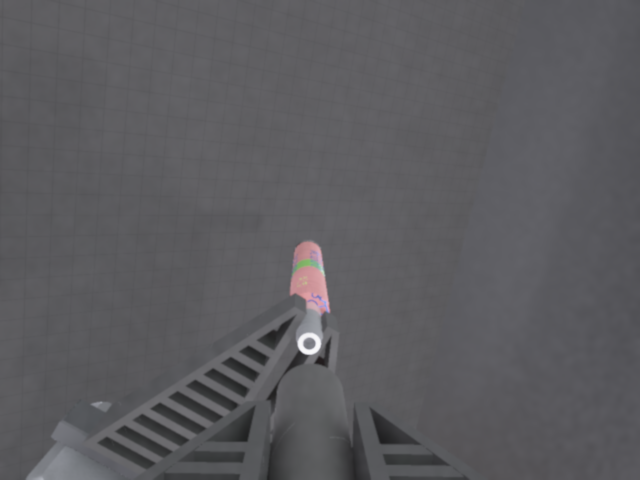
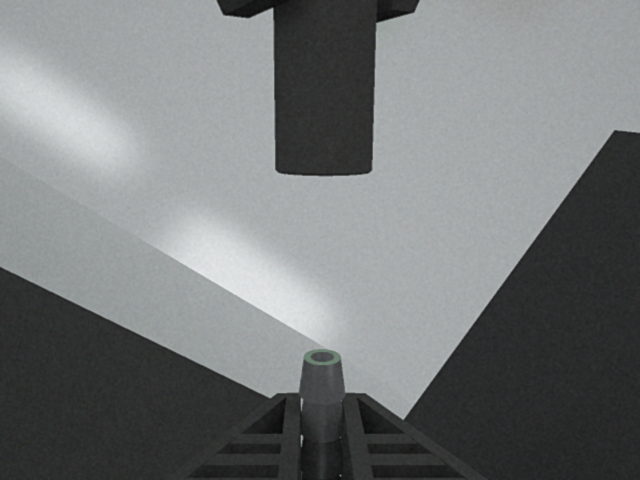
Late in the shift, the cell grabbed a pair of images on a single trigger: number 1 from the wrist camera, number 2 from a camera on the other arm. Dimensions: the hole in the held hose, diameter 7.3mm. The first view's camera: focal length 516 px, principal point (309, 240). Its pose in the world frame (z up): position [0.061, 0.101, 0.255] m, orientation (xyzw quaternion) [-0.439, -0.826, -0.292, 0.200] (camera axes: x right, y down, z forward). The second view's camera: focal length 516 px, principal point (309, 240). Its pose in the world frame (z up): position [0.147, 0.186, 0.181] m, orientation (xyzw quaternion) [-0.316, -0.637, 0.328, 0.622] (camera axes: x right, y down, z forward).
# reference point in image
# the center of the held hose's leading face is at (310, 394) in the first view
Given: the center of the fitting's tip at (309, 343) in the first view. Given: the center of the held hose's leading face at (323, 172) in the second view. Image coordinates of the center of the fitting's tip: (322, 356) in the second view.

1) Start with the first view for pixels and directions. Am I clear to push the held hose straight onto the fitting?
Yes. It's lined up and straight, so push it straight on.
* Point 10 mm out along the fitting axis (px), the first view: (309, 360)
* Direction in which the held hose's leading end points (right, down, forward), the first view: [-0.01, -0.17, 0.98]
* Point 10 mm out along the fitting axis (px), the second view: (322, 290)
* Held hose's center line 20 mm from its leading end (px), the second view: (324, 10)
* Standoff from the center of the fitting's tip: 2.6 cm
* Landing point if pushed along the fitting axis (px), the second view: (322, 356)
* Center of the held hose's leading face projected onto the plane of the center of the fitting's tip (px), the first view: (309, 343)
